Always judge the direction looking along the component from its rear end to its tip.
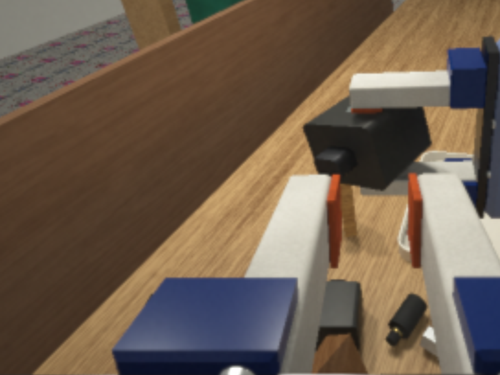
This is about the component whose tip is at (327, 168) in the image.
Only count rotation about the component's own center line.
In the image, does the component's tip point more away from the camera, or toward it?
Toward
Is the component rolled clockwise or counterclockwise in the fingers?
Clockwise
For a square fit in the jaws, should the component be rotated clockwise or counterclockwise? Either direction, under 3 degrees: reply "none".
Counterclockwise
